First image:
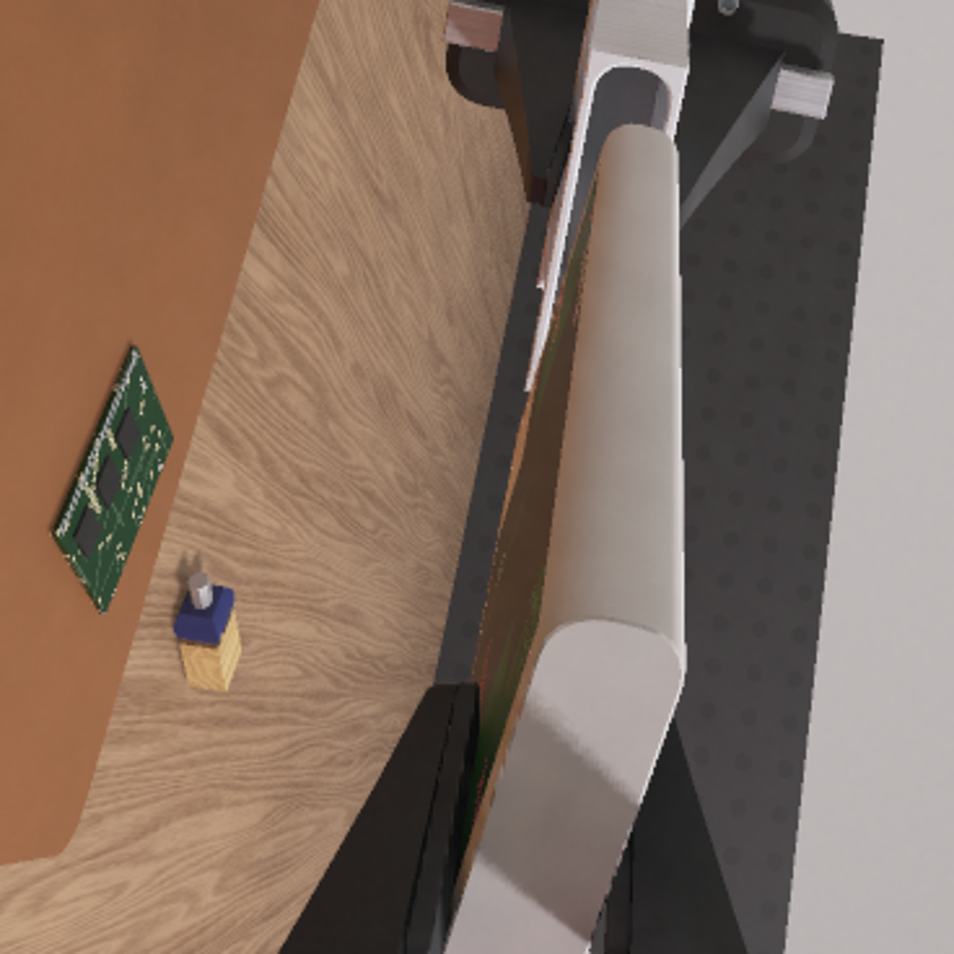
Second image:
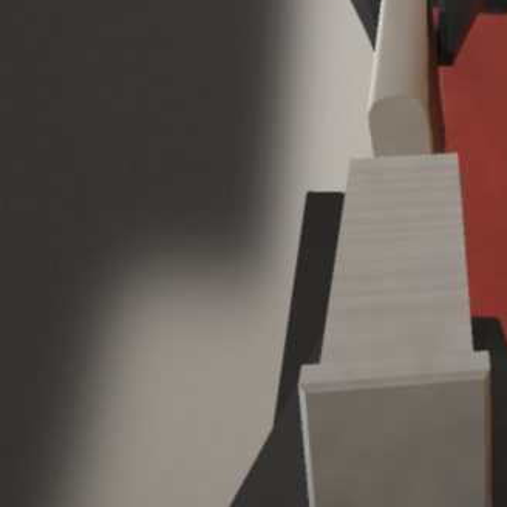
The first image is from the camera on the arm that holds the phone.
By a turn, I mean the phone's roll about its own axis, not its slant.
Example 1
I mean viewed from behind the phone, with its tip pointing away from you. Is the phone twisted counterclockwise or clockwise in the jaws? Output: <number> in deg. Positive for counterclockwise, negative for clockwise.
-15
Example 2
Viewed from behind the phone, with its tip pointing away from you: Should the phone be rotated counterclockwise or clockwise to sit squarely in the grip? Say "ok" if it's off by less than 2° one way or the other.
counterclockwise
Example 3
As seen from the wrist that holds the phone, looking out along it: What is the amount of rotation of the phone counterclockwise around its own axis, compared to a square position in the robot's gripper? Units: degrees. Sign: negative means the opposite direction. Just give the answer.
-15
